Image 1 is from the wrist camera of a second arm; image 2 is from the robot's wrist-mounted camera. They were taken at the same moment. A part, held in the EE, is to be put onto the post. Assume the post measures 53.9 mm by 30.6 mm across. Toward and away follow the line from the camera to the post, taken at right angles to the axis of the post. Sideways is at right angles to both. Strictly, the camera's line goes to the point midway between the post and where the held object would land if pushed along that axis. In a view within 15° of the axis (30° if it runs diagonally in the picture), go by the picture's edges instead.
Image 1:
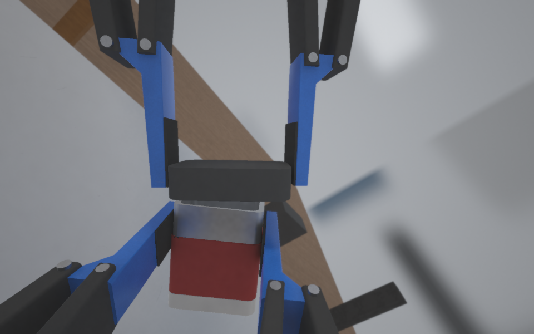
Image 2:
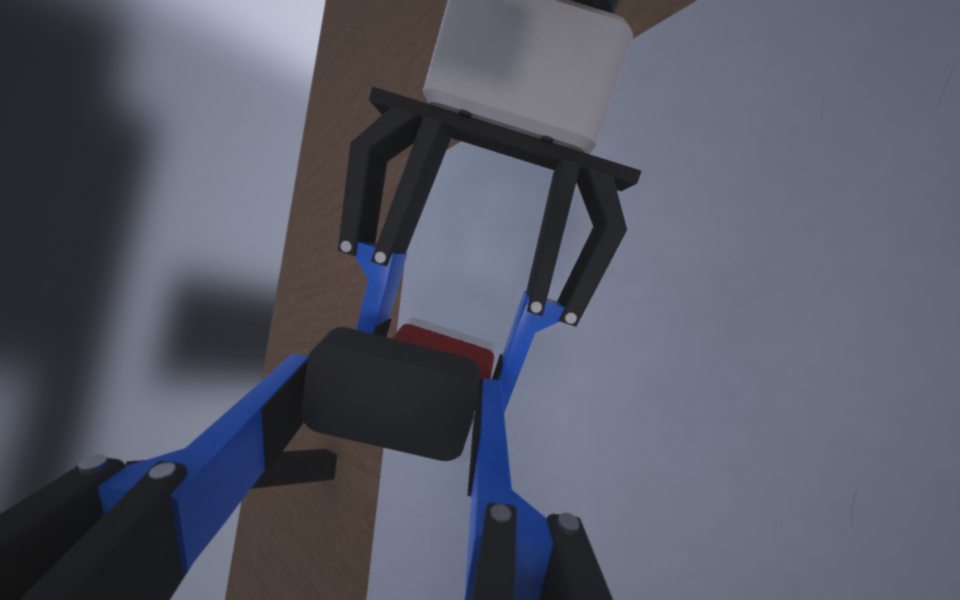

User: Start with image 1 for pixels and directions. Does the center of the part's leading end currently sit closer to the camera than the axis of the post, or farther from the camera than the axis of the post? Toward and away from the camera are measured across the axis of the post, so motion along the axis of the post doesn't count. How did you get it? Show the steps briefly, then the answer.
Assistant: Image 1: leading end at x=233, y=191, post at x=223, y=200
Image 2: leading end at x=398, y=382, post at x=415, y=419
Let g be the gap along the axis, d the offset away from image 1's camera, and s the offset to the right in image 1
s ≈ 5.6 mm
In image 1 it looks 5.0 mm out along the axis: 0.95 g + 0.3 d - 0.01 s = 5.0
In image 2 it looks -9.5 mm out along the axis: 0.6 g + 0.77 d + 0.22 s = -9.5
Solving: g = 12.9 mm, d = -24.0 mm
Final answer: closer
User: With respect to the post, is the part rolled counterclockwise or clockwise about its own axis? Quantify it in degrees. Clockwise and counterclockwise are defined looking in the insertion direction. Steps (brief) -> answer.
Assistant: Across its leading end, its midline runs from x=178, y=191 to x=287, y=192
Matched to the post, that would run from x=178, y=190 to x=288, y=193
So it's rolled about 2° counterclockwise
Final answer: 2° counterclockwise
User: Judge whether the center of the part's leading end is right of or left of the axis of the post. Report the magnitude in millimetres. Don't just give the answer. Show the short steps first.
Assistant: Leading end at x=233, y=191, post at x=223, y=200
Gap along the axis ≈ 12.7 mm
Pushed straight on, it lands at x=231, y=214
Its miss has a component of 9.4 px right
Scale that way ≈ 1.69 px/mm
Offset = 9.4 / 1.69 = 5.6 mm
Final answer: 5.6 mm right
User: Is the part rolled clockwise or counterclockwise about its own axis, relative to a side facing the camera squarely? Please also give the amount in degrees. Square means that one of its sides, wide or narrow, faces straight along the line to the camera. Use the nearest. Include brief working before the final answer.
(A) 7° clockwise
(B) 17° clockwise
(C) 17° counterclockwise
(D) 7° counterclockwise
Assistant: Across its leading end, its midline runs from x=178, y=191 to x=287, y=192
Square to the camera, that would run from x=176, y=192 to x=286, y=191
So it's rolled about 7° clockwise
Final answer: A
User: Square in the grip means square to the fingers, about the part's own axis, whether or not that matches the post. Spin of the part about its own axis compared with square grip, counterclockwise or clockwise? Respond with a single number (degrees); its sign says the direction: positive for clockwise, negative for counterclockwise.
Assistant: 7
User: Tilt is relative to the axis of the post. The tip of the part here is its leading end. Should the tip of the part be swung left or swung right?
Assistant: It should be swung left.
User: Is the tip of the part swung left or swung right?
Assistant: It's swung right.
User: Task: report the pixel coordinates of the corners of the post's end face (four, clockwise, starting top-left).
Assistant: x=171, y=203, x=189, y=190, x=264, y=198, x=263, y=213
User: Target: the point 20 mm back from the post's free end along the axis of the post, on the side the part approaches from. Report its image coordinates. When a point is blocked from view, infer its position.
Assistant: x=225, y=170
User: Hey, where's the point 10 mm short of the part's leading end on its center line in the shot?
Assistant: x=233, y=173
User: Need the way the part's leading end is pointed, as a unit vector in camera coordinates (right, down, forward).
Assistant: [-0.02, 0.99, 0.13]
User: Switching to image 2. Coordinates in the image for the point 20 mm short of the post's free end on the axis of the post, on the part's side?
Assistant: x=402, y=448
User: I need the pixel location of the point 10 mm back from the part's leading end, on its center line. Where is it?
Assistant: x=392, y=397
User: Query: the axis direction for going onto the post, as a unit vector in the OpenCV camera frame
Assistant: [0.11, -0.29, 0.95]
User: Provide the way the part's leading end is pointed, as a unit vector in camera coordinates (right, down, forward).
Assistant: [0.03, -0.32, 0.95]
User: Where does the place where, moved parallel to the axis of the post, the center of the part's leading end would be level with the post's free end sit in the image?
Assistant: x=407, y=368
